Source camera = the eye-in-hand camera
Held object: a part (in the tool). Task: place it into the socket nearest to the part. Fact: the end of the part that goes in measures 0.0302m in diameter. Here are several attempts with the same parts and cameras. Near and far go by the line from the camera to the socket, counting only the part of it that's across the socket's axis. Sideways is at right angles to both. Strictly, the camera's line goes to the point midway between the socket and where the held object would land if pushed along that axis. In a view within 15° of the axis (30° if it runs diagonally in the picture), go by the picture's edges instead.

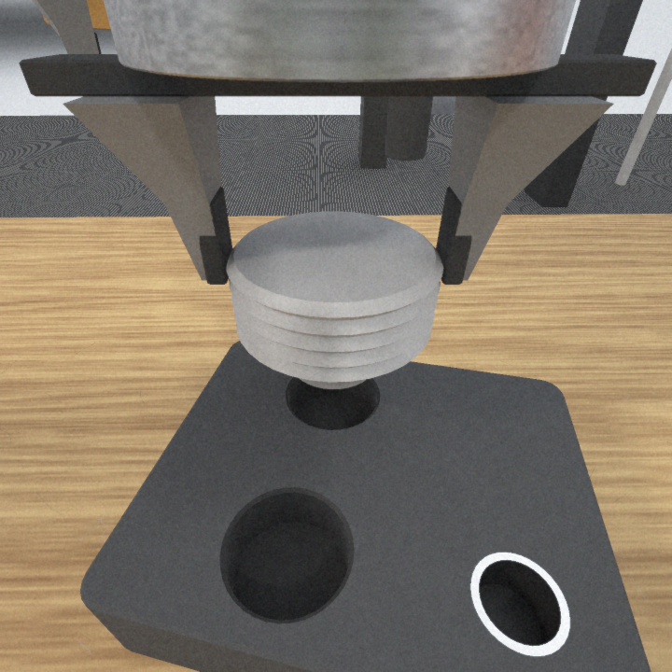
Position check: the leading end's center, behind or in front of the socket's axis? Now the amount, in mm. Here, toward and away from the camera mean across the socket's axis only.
0.0 mm
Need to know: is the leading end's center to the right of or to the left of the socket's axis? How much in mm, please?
0.0 mm
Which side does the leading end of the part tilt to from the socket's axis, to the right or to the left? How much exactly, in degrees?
0 degrees
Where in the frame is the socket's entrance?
[332, 393]

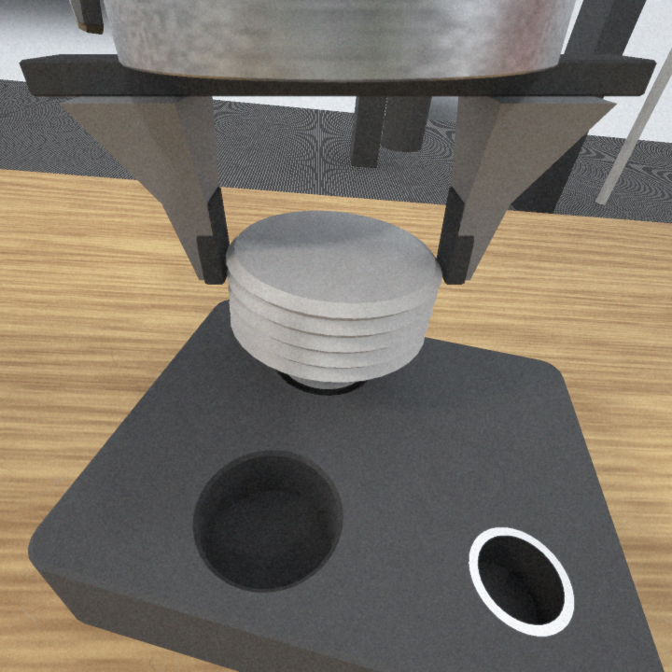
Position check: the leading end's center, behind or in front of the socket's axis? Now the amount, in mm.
0.0 mm
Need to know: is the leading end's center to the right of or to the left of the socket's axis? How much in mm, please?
Right, 0.1 mm
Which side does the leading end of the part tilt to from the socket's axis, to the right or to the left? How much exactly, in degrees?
0 degrees
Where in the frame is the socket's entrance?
[323, 358]

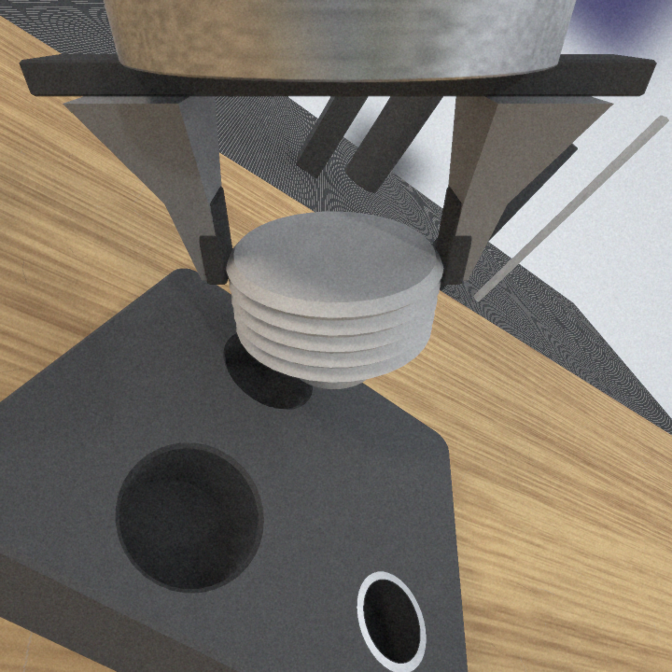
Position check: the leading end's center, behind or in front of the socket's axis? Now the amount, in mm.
Behind, 6.3 mm
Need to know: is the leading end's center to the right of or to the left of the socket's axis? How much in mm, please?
Right, 13.9 mm
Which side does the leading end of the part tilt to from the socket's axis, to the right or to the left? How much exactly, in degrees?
Right, 31 degrees
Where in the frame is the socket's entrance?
[270, 367]

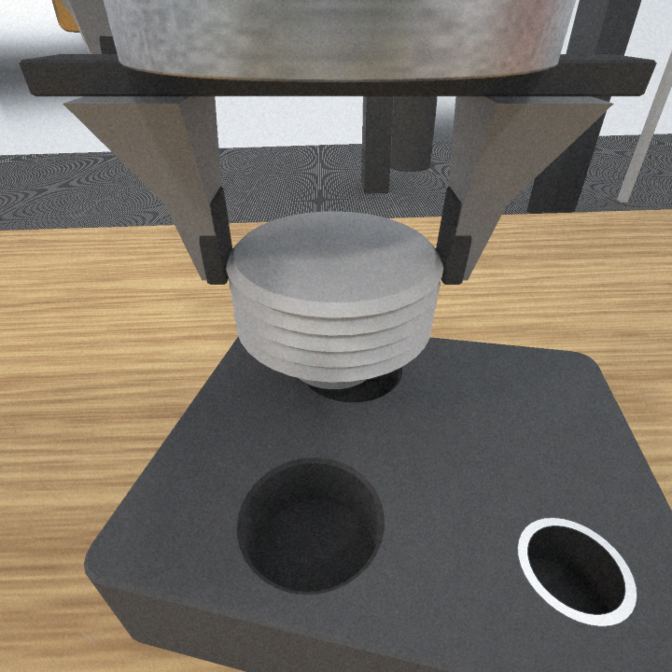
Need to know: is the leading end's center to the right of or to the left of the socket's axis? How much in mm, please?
Left, 6.1 mm
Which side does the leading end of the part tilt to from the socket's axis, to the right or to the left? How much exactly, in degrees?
Left, 2 degrees
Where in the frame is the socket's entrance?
[351, 368]

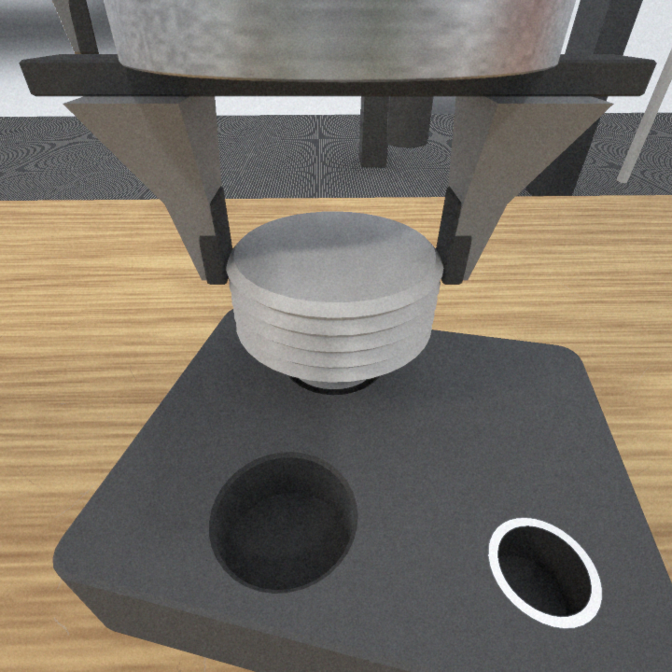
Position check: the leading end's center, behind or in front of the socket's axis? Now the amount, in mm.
0.0 mm
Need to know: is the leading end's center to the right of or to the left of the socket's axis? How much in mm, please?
Left, 0.2 mm
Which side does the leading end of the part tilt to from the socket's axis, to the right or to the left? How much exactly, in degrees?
0 degrees
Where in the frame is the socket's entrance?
[333, 358]

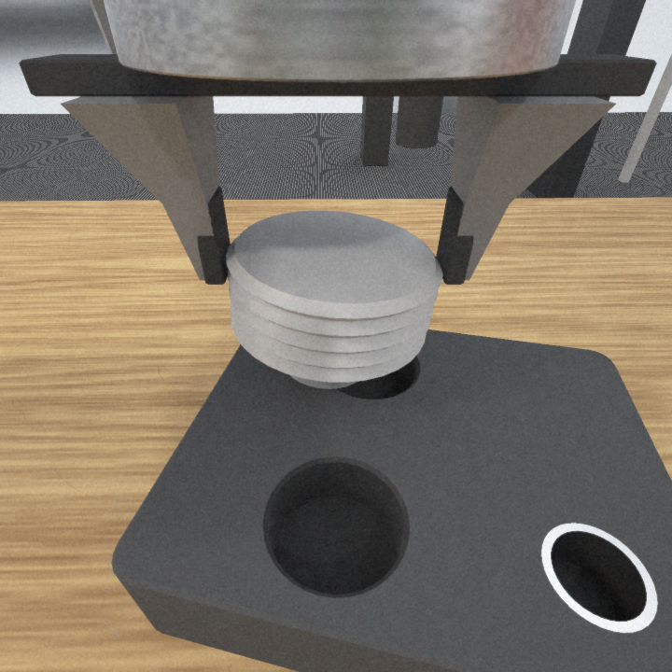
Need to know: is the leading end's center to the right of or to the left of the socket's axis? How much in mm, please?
Left, 14.5 mm
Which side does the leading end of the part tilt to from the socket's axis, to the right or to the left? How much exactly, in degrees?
Left, 4 degrees
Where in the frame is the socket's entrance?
[369, 362]

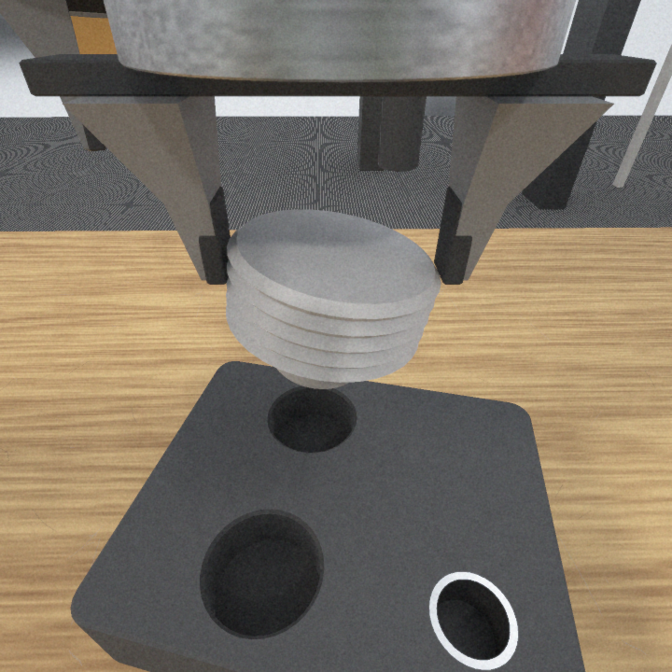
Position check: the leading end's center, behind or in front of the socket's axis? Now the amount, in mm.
In front, 1.1 mm
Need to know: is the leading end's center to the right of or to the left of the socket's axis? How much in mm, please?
Right, 2.0 mm
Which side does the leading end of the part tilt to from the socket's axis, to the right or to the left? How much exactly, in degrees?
Left, 9 degrees
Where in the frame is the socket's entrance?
[312, 416]

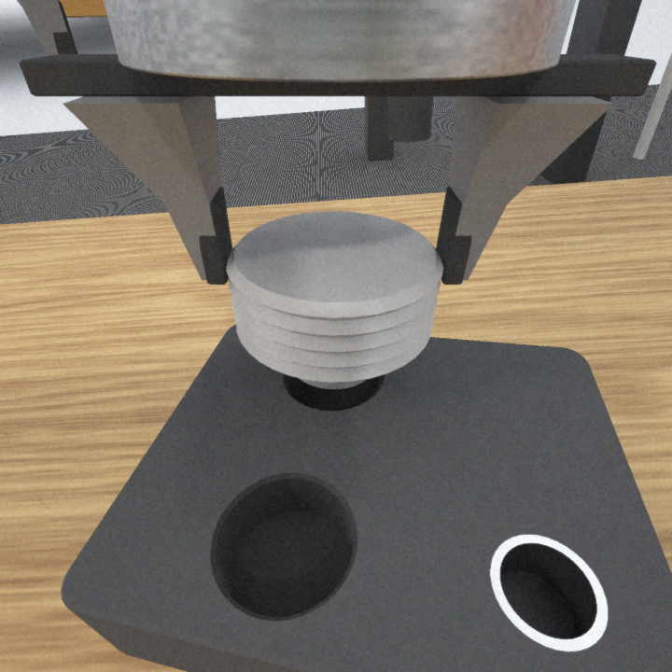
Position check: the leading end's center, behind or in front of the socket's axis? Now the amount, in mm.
Behind, 3.1 mm
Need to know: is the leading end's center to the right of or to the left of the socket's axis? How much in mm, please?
Right, 0.2 mm
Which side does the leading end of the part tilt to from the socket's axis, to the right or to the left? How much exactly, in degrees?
Left, 4 degrees
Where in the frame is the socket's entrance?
[333, 372]
